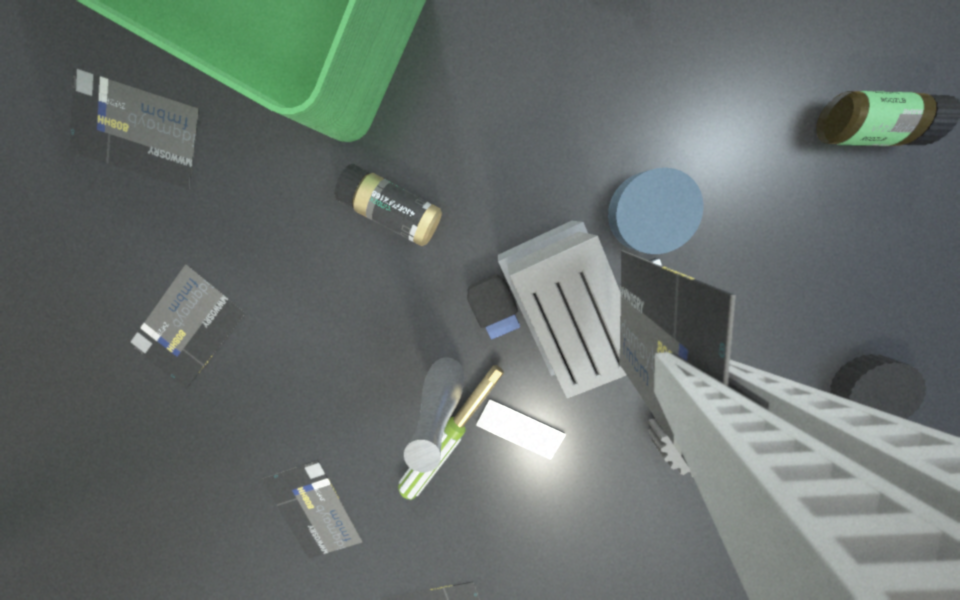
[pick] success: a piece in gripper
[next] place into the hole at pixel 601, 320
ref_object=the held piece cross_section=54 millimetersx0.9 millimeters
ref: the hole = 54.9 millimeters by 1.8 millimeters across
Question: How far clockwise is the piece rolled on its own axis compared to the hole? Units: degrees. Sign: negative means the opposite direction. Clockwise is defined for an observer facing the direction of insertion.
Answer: 21

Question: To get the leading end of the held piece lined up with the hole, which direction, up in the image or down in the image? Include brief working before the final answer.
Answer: Leading end at (621, 309), hole at (601, 320)
Gap along the axis ≈ 16.0 mm
Pushed straight in, it lands at (610, 301)
Its miss has a component of 19.7 px up in the image
Scale that way ≈ 1.93 px/mm
Offset = 19.7 / 1.93 = 10.2 mm
Final answer: down

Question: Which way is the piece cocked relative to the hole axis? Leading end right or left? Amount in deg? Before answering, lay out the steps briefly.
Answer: Leading end at (621, 309)
50 mm back along its center line: (663, 350)
If it were straight, that would be at (671, 348)
The difference has a component of 7.5 px left
At about 3.14 px/mm, that's 7.5 / 3.14 = 2.4 mm
Its back end leans asin(2.4 / 50) = 3° that way, so its leading end points right
Final answer: right, 3 degrees
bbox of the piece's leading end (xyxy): [619, 253, 623, 361]
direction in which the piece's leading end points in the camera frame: [0.10, -0.24, 0.97]
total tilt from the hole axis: 3 degrees
